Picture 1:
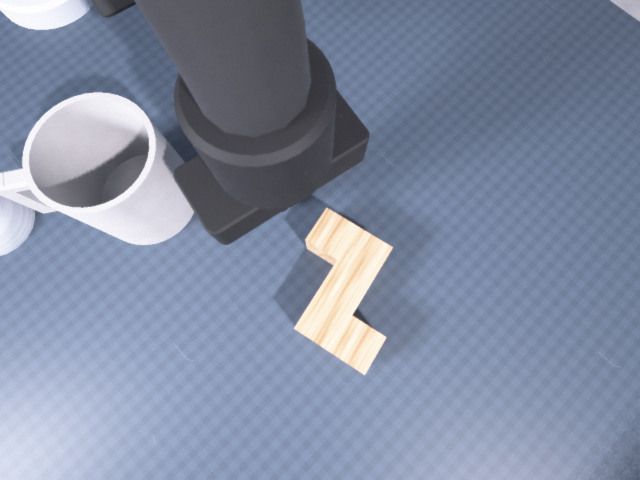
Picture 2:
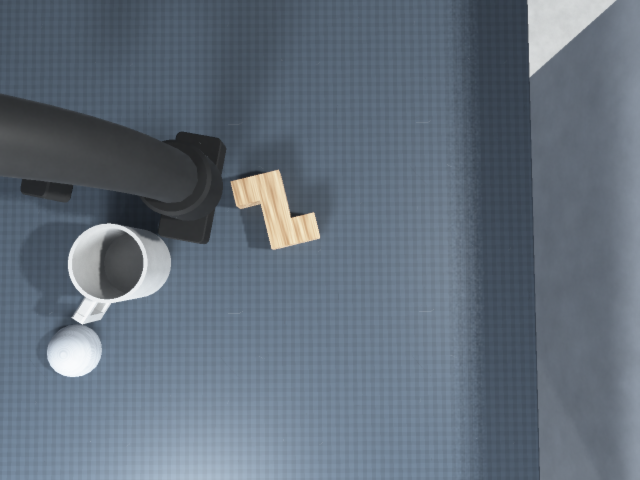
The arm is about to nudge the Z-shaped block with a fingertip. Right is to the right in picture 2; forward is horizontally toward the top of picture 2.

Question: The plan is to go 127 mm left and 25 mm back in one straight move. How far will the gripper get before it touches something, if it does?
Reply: About 22 mm
